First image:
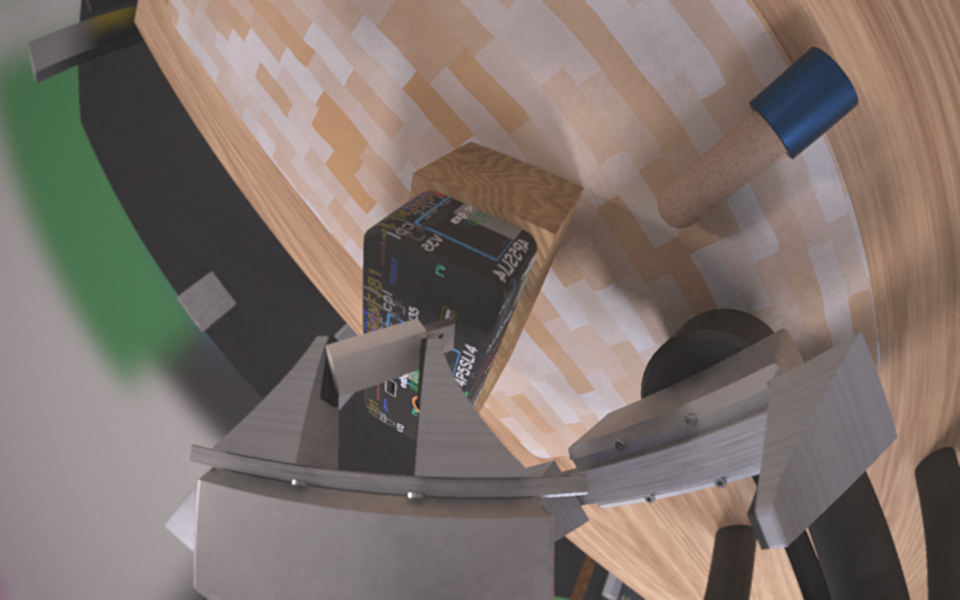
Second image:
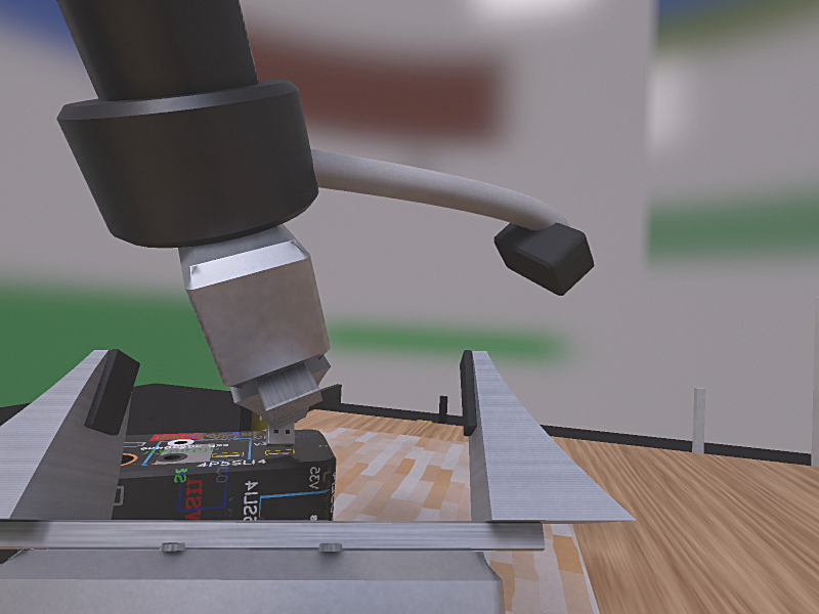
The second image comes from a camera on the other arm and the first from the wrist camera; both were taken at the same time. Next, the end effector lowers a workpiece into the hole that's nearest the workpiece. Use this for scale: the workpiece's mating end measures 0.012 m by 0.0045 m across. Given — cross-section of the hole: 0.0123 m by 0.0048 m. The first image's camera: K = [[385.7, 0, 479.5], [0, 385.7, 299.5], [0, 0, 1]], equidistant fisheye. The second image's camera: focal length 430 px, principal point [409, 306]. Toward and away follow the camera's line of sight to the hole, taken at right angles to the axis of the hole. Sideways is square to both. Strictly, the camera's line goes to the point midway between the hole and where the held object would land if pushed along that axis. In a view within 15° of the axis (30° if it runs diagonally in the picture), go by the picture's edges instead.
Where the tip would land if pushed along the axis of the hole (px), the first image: [456, 326]
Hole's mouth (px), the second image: [279, 452]
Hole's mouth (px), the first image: [447, 321]
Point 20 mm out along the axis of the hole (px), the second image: [282, 409]
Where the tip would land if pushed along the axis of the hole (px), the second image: [279, 454]
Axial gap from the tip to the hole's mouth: 4 mm
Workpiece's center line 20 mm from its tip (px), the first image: [400, 350]
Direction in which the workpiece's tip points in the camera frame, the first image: [0.83, -0.24, 0.51]
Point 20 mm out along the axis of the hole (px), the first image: [419, 356]
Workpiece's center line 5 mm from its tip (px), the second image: [280, 434]
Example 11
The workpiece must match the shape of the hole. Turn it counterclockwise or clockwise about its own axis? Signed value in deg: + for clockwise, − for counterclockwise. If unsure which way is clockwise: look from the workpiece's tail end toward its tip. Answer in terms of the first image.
12
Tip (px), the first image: [451, 333]
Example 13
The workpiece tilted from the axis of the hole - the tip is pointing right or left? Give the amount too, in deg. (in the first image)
31° right
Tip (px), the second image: [280, 445]
